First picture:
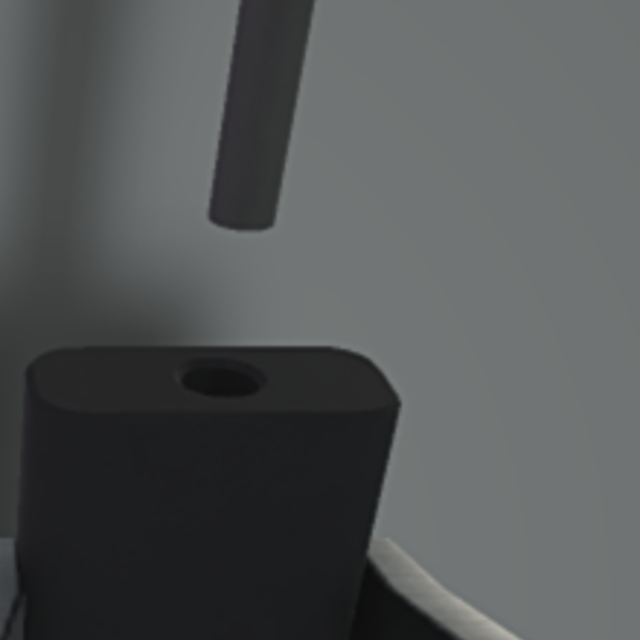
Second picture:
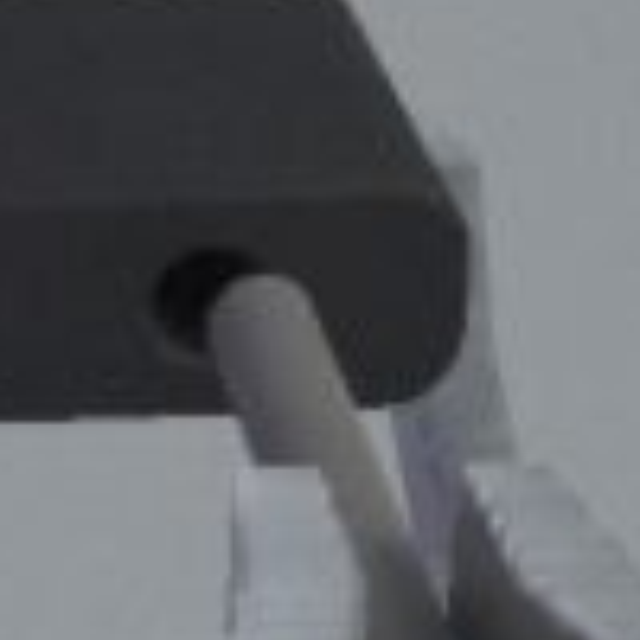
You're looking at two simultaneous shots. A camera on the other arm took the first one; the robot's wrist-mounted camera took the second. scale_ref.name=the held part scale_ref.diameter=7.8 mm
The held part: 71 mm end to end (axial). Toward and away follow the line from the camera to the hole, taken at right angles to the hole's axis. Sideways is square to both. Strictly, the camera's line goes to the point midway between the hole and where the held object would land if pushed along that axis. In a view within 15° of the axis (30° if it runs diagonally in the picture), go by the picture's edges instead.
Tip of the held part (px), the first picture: x=241, y=219
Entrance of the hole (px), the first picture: x=220, y=377
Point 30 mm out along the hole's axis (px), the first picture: x=256, y=121
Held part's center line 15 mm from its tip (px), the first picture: x=263, y=86
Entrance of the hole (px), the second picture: x=210, y=306
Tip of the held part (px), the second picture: x=260, y=323
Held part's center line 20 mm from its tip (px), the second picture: x=307, y=444
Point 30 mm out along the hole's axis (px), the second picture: x=263, y=473
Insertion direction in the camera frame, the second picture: [0.01, -0.49, 0.87]
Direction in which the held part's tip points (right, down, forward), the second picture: [-0.02, -0.50, 0.87]
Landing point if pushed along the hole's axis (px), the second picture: x=229, y=236
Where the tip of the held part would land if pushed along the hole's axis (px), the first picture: x=221, y=356

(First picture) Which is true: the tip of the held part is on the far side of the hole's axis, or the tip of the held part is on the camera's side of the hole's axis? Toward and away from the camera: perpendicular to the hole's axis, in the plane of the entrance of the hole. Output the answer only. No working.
Far side

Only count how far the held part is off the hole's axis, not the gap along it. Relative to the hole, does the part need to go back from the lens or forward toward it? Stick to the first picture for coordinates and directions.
Forward toward the lens, 6.1 mm.

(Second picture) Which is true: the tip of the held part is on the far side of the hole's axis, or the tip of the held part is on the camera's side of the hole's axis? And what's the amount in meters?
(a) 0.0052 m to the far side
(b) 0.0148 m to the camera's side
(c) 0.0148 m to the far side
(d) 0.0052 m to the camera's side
d

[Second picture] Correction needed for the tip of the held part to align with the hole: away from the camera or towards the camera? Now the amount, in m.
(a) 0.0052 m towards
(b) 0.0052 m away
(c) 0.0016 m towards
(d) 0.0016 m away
b
